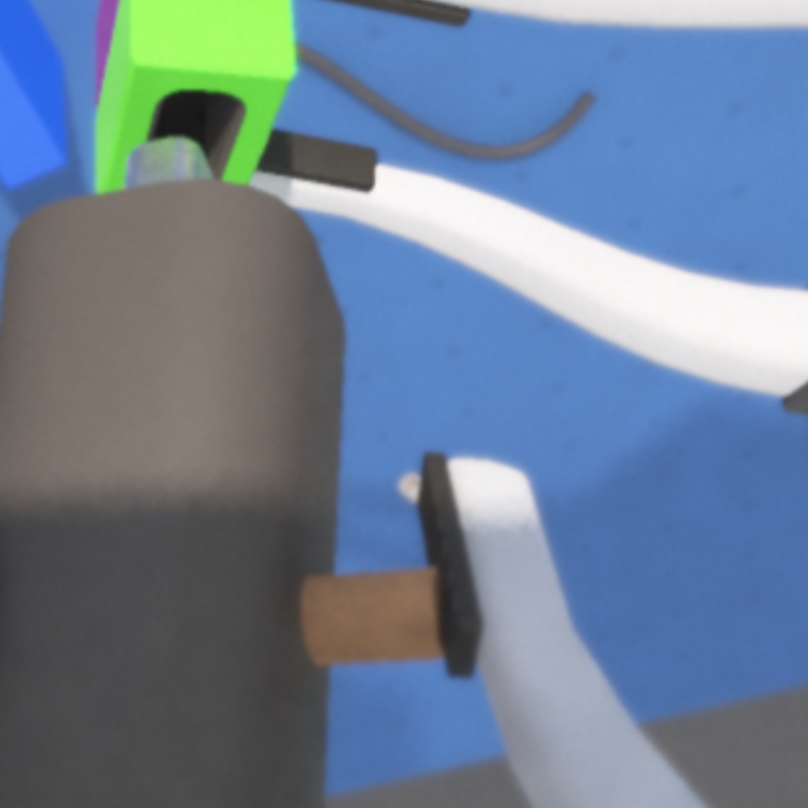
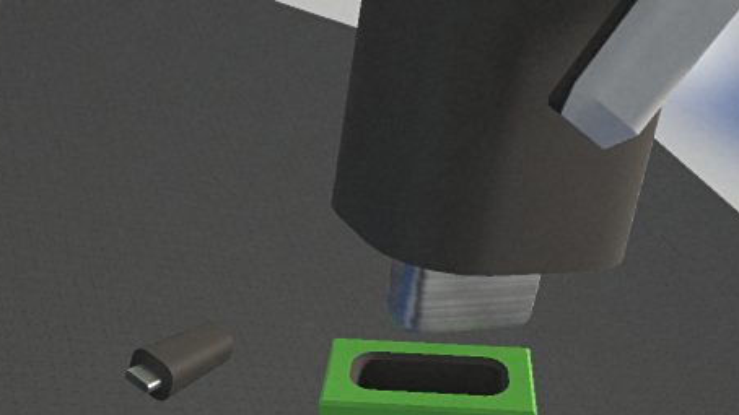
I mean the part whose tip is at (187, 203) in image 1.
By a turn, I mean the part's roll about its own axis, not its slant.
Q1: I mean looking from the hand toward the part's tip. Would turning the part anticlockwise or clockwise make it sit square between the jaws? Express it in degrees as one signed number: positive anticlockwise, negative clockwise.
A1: -18
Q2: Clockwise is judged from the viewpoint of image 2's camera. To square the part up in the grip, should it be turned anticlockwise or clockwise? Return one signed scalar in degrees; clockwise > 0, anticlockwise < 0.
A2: 18
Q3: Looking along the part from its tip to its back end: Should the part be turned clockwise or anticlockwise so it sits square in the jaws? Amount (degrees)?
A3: 18 degrees anticlockwise
